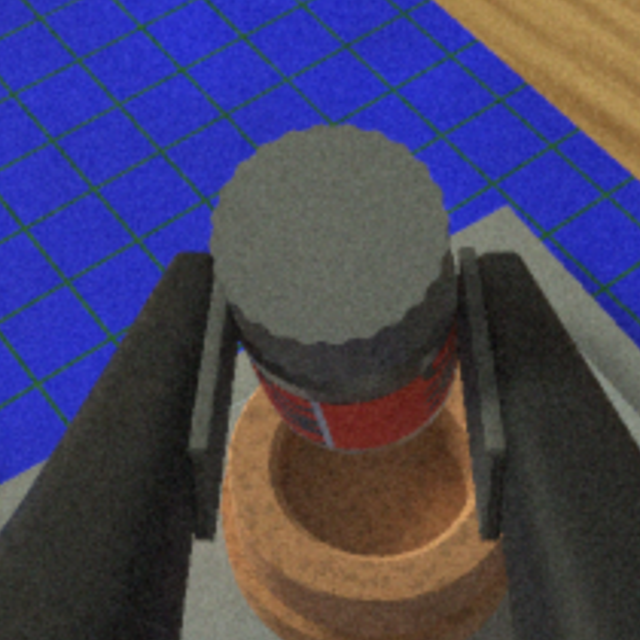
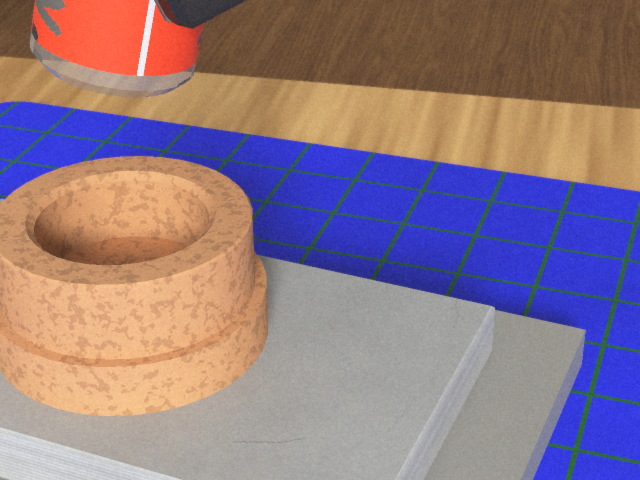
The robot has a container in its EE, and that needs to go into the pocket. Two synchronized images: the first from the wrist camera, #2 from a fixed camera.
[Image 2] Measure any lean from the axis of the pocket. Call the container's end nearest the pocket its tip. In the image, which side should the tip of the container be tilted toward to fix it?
Right
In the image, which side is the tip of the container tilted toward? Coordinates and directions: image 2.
Left
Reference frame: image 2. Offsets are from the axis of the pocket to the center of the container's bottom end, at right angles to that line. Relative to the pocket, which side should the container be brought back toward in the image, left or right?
Left
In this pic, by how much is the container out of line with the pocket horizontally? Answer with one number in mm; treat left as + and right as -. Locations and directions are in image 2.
-1 mm
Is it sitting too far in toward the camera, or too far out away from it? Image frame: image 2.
Too far in toward the camera
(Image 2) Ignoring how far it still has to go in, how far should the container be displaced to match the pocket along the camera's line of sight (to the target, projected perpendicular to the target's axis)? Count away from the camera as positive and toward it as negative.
+2 mm
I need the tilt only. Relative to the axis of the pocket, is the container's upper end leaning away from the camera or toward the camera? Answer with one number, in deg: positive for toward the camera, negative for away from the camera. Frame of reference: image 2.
-0.4
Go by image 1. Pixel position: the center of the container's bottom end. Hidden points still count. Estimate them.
(360, 362)
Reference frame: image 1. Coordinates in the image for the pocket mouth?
(375, 461)
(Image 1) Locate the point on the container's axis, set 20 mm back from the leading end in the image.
(346, 307)
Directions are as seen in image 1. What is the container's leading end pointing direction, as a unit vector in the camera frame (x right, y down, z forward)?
[0.09, 0.34, 0.94]
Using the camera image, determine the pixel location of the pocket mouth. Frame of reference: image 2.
(121, 215)
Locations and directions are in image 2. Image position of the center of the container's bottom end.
(111, 67)
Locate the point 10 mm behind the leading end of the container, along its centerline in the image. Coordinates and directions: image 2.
(121, 6)
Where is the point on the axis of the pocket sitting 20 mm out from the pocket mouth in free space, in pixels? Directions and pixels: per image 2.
(111, 105)
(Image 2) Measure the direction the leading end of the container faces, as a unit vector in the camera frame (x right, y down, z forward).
[-0.22, 0.86, 0.46]
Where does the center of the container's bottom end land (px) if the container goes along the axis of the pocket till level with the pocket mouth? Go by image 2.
(125, 222)
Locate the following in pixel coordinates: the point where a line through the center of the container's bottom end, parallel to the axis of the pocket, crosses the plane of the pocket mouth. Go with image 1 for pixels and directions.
(358, 458)
